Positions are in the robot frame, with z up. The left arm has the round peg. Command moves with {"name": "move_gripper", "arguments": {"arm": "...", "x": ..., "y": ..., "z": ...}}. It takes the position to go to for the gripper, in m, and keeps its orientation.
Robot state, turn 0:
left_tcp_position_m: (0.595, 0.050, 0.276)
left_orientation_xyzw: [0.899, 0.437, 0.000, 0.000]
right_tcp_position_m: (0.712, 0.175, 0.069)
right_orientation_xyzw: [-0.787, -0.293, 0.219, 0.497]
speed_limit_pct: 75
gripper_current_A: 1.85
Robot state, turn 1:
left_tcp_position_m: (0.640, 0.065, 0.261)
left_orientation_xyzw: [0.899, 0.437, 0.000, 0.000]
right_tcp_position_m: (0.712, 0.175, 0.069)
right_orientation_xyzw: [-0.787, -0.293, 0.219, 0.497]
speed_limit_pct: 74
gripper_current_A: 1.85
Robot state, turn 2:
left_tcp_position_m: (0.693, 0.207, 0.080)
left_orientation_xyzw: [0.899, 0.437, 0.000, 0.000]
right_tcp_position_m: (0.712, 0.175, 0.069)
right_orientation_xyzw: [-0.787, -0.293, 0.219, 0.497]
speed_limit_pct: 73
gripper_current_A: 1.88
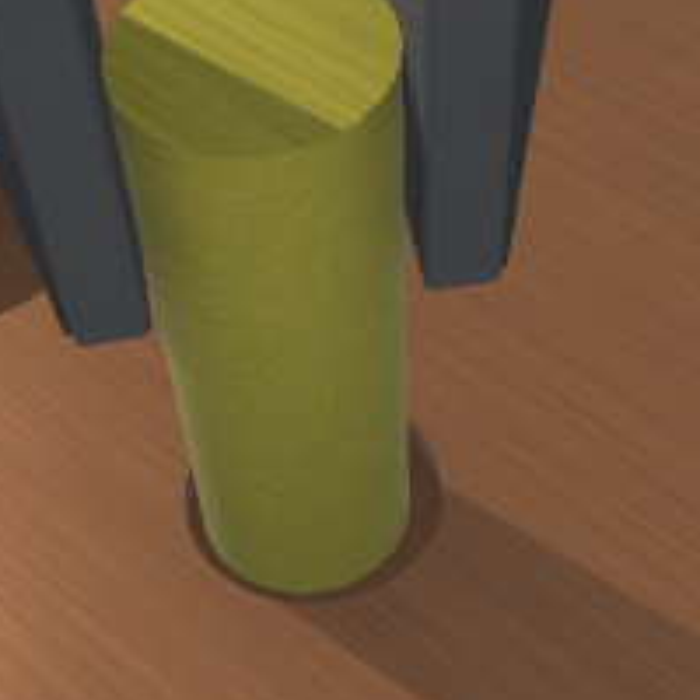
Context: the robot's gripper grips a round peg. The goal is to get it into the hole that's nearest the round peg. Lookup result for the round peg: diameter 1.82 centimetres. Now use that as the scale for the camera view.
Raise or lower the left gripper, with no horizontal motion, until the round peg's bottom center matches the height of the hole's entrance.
{"name": "move_gripper", "arguments": {"arm": "left", "x": 0.693, "y": 0.207, "z": 0.080}}
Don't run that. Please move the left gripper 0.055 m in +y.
{"name": "move_gripper", "arguments": {"arm": "left", "x": 0.693, "y": 0.262, "z": 0.080}}
